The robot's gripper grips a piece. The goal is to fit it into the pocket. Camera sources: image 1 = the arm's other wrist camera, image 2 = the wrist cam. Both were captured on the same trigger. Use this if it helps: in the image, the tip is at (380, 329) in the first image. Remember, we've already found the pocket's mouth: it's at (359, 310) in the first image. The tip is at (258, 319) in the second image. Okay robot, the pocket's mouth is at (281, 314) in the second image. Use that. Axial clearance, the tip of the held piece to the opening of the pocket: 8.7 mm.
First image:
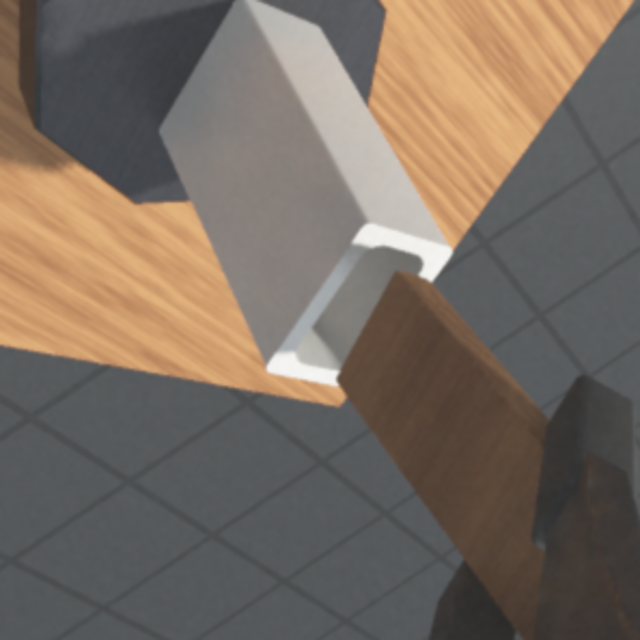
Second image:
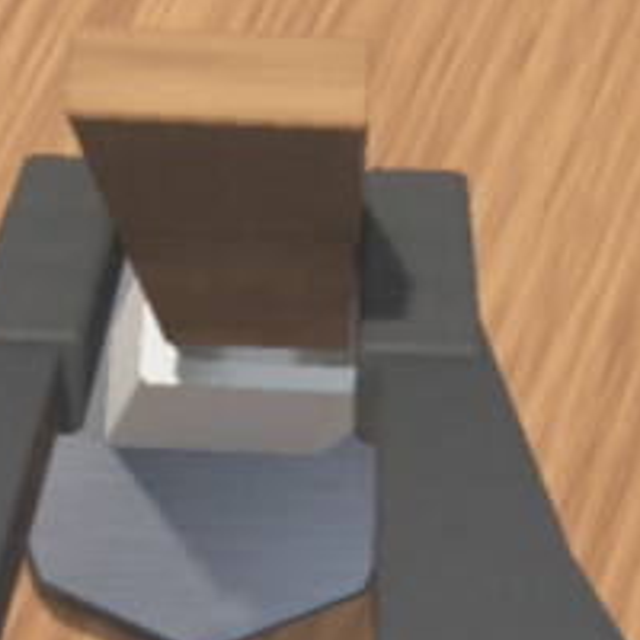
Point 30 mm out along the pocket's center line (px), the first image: (434, 454)
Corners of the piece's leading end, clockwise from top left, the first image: (395, 267), (429, 277), (367, 387), (332, 380)
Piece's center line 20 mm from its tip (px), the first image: (444, 409)
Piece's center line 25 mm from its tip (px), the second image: (250, 272)
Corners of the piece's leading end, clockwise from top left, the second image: (166, 286), (352, 293), (350, 351), (162, 345)
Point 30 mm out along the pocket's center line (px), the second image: (325, 260)
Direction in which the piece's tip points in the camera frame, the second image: [-0.08, 0.28, 0.96]
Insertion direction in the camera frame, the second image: [-0.24, 0.27, 0.93]
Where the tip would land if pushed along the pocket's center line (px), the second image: (247, 332)
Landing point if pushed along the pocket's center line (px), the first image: (359, 289)
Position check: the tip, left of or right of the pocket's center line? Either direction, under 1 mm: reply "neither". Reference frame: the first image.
Right
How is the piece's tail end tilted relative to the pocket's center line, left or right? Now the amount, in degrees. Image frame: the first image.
7° right
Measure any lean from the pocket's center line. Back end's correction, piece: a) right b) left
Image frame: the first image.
b
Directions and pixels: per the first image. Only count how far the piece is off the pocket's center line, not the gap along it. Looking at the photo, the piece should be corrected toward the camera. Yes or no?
No
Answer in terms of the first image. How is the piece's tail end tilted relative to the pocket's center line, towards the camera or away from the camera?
Towards
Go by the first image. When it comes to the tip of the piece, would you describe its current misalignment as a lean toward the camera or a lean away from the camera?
Away
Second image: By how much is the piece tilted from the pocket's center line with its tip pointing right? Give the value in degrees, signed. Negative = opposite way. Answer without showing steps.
+9
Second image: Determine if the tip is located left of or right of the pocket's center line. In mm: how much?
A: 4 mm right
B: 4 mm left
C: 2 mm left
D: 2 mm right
B
